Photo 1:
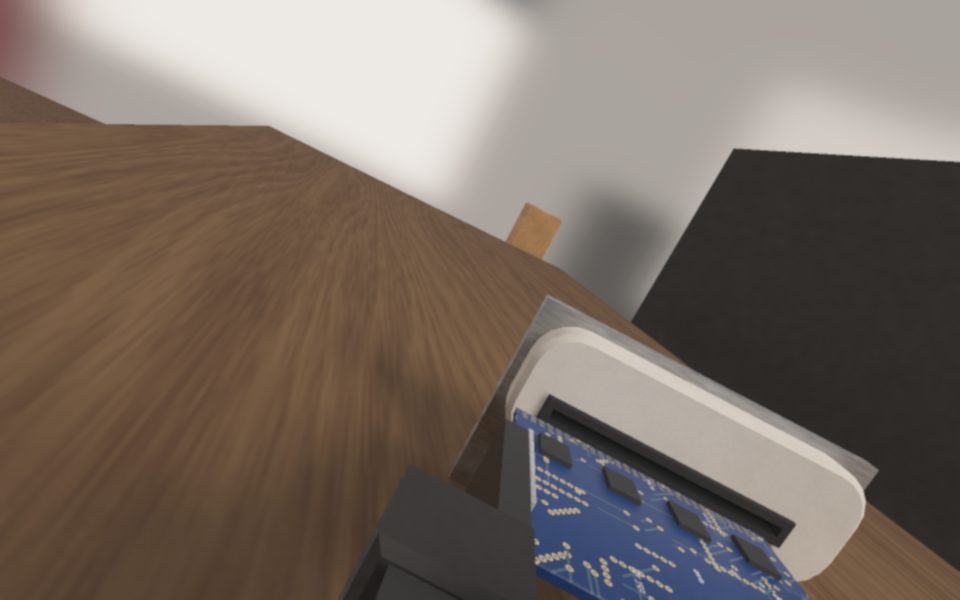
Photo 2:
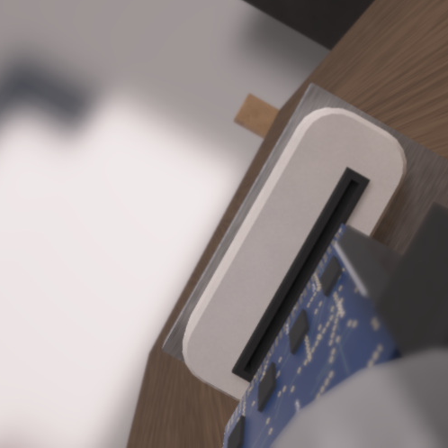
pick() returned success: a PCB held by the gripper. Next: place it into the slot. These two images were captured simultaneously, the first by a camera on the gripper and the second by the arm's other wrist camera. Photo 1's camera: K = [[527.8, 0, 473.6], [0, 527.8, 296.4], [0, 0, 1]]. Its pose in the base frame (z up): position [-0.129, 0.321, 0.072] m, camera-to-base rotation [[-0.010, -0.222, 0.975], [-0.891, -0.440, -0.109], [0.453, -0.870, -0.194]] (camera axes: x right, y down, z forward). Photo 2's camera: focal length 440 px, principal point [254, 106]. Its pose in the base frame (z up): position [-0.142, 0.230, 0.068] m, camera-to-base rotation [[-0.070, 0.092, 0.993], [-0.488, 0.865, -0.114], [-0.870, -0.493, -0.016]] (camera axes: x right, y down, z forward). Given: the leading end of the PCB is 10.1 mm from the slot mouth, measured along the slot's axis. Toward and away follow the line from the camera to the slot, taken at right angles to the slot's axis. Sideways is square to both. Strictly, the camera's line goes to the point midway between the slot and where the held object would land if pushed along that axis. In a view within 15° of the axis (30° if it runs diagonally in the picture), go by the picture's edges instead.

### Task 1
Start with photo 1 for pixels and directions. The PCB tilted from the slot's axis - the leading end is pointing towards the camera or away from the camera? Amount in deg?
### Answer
2° away

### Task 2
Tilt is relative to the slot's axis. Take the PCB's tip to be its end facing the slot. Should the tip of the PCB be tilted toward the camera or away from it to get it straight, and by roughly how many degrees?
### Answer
Toward the camera, 2°

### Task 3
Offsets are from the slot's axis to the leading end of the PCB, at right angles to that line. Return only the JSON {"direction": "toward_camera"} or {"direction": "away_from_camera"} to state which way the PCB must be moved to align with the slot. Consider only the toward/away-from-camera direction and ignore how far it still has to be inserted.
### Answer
{"direction": "away_from_camera"}

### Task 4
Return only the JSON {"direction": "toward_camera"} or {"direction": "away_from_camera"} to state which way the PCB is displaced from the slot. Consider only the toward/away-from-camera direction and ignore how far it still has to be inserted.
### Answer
{"direction": "toward_camera"}

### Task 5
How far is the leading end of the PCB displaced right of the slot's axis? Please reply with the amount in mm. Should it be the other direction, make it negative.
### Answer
-5.7

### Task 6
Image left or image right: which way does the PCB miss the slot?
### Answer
Image left

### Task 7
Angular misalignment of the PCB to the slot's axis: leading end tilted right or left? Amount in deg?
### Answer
1° left

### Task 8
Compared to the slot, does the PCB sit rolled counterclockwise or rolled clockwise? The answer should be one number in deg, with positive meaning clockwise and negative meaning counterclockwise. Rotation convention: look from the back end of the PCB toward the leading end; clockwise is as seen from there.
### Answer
0

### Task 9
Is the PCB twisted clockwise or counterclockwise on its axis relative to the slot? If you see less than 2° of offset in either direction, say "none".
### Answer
none

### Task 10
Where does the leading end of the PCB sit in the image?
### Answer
[637, 474]

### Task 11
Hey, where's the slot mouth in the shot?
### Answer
[665, 473]

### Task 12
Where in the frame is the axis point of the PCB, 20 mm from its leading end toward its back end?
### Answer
[661, 527]

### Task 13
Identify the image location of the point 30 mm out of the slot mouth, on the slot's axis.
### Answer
[709, 557]

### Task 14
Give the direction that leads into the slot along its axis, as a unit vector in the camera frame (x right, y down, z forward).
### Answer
[0.09, -0.17, 0.98]

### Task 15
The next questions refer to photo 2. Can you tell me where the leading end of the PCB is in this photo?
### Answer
[286, 326]

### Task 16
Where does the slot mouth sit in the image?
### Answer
[301, 276]

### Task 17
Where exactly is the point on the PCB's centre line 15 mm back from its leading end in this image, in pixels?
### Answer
[289, 362]

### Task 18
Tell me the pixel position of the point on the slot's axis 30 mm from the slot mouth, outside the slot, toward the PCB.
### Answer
[318, 335]

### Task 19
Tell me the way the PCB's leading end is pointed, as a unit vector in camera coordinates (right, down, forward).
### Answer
[0.03, -0.01, 1.00]

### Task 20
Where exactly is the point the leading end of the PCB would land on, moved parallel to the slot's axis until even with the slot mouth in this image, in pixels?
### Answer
[283, 308]

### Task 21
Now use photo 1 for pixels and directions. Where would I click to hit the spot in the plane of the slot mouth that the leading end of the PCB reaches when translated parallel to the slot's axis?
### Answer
[628, 453]
